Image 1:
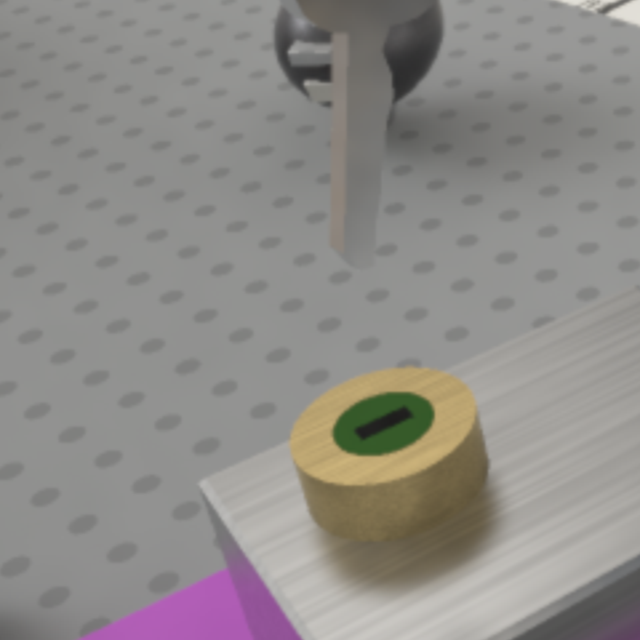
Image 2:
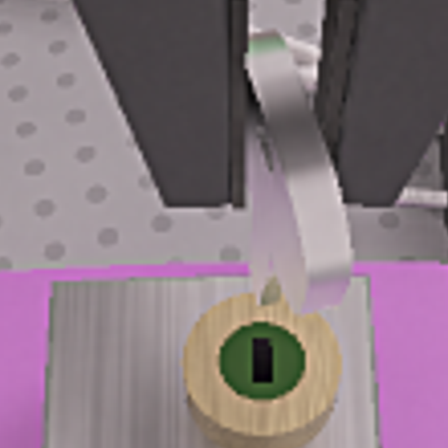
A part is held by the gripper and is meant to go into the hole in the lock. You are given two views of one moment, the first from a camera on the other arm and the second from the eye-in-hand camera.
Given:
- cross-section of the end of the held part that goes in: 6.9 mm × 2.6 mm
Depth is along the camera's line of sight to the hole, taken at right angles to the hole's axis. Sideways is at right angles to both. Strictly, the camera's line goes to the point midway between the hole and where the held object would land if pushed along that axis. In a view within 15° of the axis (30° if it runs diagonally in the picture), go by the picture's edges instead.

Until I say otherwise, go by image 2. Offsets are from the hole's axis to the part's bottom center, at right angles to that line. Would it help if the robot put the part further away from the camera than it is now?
Yes
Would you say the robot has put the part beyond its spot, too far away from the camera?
No
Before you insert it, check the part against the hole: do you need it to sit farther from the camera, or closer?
Farther
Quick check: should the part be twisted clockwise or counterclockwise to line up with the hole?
clockwise
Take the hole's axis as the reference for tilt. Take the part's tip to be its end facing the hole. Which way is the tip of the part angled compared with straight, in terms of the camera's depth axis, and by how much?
Away from the camera, 14°
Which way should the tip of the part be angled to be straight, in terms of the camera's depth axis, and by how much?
Toward the camera, 14°
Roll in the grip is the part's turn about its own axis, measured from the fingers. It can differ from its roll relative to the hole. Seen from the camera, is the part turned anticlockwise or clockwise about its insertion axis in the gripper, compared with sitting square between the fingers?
Anticlockwise
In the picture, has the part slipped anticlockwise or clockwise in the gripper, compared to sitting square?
anticlockwise
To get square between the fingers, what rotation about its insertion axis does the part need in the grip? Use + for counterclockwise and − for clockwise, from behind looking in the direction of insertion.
-16°
